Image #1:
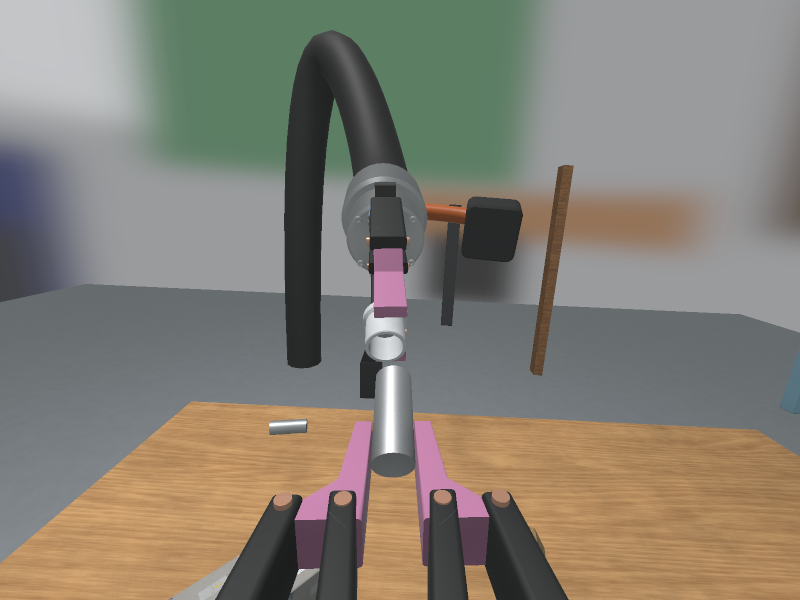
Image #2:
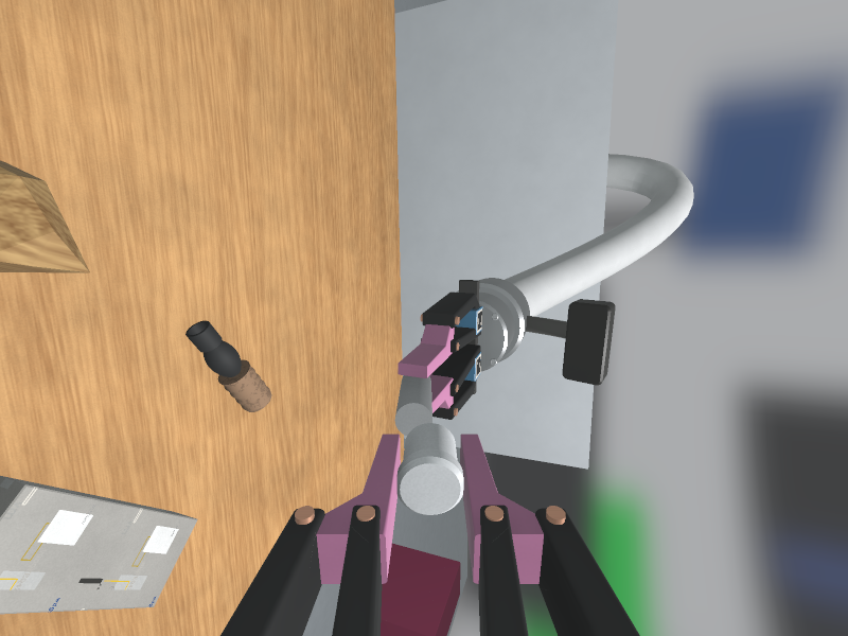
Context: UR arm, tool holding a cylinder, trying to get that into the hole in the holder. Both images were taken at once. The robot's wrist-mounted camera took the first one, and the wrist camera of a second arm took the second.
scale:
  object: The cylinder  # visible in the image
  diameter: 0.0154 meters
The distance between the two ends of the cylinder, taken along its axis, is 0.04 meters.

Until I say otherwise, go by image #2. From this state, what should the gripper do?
Tilt the cylinder's back end 2° toward the viewer, pivoting on its tip. Shift the cylinder 7 mm to the right and 3 mm away from the viewer. Then slide it straight in.
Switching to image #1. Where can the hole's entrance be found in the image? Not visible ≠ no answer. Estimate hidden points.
[385, 347]
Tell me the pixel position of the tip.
[393, 378]
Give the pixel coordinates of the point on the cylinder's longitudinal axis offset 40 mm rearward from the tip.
[393, 465]
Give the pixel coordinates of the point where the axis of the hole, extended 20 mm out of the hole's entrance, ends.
[386, 380]
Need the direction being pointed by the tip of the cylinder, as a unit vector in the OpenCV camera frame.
[-0.03, -0.57, 0.82]
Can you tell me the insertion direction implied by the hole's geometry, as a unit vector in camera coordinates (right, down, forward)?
[-0.07, -0.56, 0.83]
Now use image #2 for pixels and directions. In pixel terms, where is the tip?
[413, 420]
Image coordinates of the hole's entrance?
[430, 445]
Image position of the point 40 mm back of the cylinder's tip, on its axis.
[416, 382]
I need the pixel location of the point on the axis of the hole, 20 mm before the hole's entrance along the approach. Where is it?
[430, 417]
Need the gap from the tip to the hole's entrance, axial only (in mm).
13 mm
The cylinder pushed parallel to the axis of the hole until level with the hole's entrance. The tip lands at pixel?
[412, 438]
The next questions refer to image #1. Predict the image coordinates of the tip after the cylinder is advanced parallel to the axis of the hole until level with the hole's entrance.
[392, 358]
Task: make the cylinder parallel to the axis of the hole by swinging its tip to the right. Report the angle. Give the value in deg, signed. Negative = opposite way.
-2
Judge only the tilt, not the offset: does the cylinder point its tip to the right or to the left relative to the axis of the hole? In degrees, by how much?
Right, 2°
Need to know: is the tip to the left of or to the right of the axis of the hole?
Right
